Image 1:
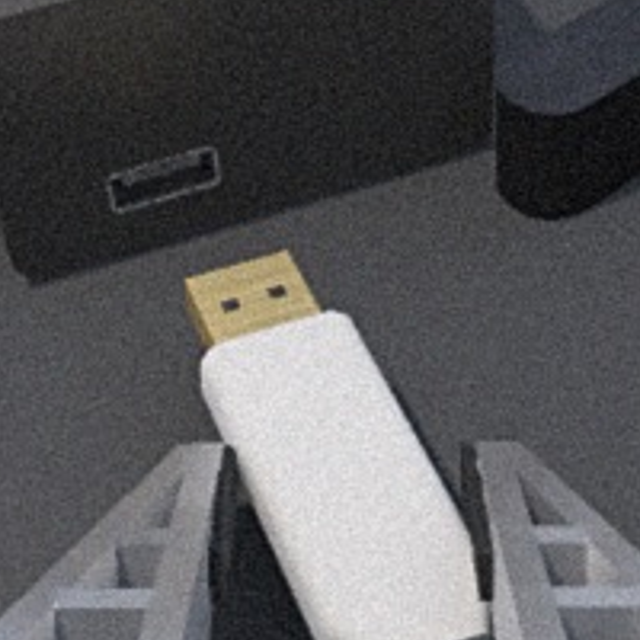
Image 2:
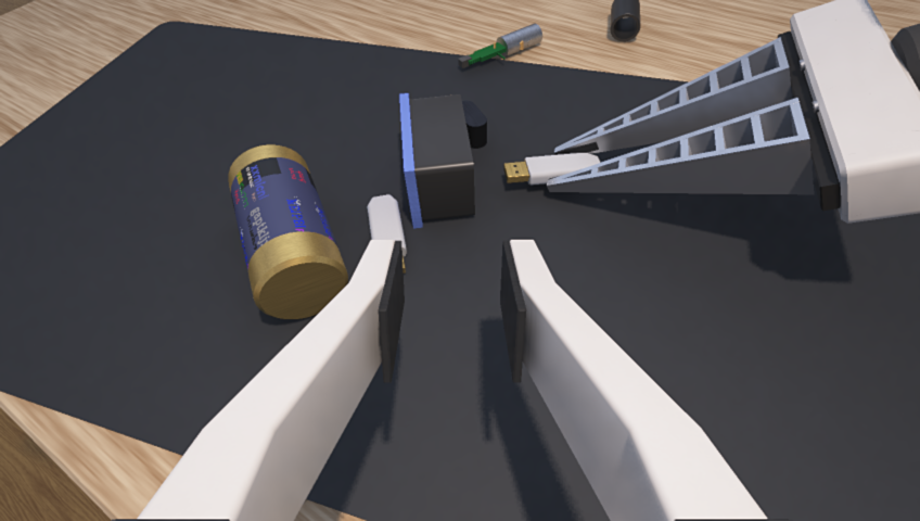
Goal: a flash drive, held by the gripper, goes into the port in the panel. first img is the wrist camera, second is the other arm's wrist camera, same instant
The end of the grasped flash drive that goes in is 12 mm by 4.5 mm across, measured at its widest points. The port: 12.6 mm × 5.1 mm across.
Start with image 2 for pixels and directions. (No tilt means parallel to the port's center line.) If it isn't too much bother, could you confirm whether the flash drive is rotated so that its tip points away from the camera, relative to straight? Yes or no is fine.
No
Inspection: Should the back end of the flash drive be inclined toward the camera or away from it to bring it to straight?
The back end should be inclined 2° toward the camera.
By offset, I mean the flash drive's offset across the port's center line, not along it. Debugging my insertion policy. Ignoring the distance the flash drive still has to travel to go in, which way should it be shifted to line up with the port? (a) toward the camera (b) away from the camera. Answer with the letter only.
a
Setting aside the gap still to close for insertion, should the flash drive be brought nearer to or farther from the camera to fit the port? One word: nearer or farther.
nearer
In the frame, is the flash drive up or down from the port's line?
It's up from the line in the frame.
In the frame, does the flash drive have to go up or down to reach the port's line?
It has to go down in the frame.
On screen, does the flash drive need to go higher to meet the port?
No
